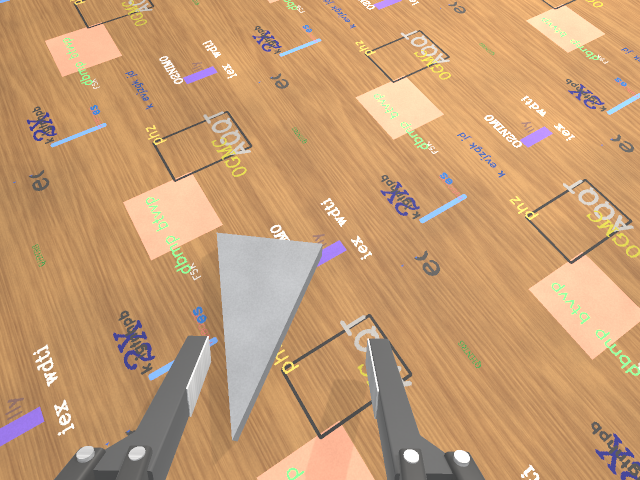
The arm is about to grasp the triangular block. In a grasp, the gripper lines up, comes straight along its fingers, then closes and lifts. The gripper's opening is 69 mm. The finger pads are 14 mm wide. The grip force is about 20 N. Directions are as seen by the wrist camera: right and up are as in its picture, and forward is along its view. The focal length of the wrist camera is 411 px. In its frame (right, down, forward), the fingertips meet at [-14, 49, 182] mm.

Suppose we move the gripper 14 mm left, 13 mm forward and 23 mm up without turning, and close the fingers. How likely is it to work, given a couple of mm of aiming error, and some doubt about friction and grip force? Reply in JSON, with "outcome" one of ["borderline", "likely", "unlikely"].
{"outcome": "likely"}

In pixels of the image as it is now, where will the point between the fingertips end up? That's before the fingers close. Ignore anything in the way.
[260, 294]

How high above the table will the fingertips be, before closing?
15 mm

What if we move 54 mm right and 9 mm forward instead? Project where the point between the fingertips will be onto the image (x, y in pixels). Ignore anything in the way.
[406, 344]

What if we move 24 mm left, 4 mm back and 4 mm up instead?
[233, 342]

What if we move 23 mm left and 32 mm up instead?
[237, 277]

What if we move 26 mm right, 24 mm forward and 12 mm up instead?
[343, 312]

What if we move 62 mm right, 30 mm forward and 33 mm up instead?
[413, 270]

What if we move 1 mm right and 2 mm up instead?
[290, 344]
